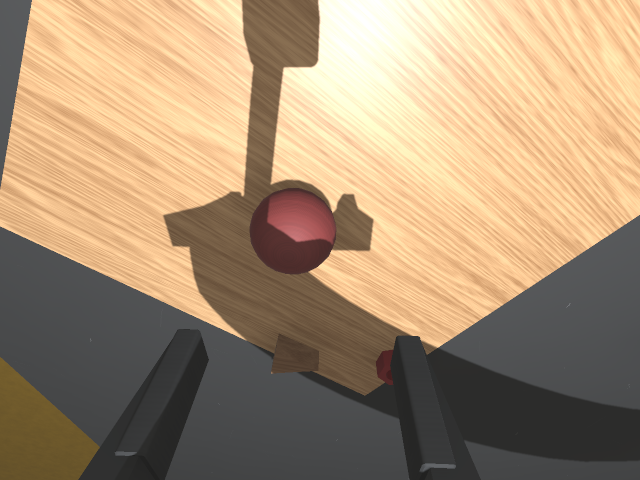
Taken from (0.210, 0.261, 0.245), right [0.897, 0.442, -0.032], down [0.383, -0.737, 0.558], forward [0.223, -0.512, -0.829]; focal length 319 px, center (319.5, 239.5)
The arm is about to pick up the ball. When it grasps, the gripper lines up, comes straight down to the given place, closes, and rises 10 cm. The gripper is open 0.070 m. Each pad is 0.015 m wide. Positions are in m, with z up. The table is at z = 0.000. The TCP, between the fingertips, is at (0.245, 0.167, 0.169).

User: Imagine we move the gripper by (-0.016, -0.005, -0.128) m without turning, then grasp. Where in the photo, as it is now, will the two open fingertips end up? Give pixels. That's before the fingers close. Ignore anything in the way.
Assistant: (241, 190) and (341, 192)

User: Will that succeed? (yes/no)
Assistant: no

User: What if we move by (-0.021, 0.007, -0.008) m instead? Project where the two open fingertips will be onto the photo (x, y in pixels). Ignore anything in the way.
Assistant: (163, 297) and (352, 303)

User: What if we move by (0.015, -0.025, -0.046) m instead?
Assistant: (247, 309) and (376, 312)

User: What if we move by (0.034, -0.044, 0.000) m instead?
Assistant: (251, 420) and (401, 425)

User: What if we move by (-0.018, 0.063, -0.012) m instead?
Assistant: (212, 170) and (454, 174)

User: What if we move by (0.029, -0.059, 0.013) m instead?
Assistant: (223, 462) and (377, 468)

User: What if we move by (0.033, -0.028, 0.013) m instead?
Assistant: (256, 435) and (429, 442)
